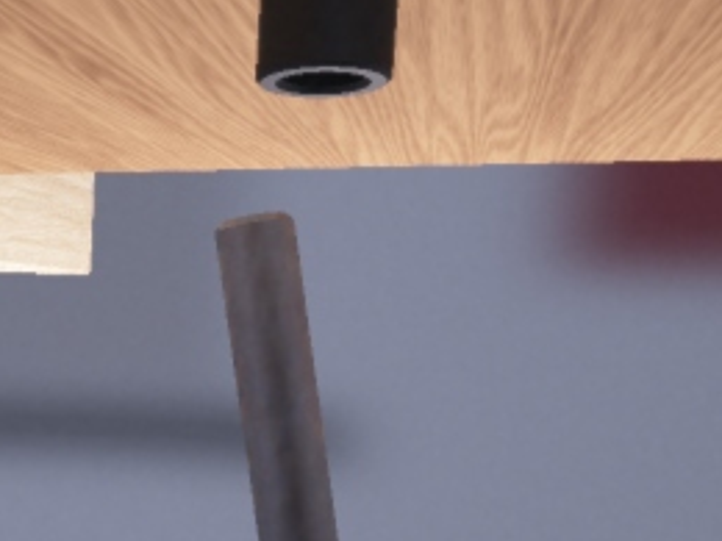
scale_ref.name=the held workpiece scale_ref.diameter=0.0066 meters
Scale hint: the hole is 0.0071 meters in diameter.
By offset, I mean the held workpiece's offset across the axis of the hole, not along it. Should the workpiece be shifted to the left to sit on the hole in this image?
No
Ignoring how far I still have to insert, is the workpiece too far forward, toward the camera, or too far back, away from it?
It's too far forward.
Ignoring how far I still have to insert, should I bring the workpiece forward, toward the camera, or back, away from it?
I should bring it back.
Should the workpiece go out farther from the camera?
Yes
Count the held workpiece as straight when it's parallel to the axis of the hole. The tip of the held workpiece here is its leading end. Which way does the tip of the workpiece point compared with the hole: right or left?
Left
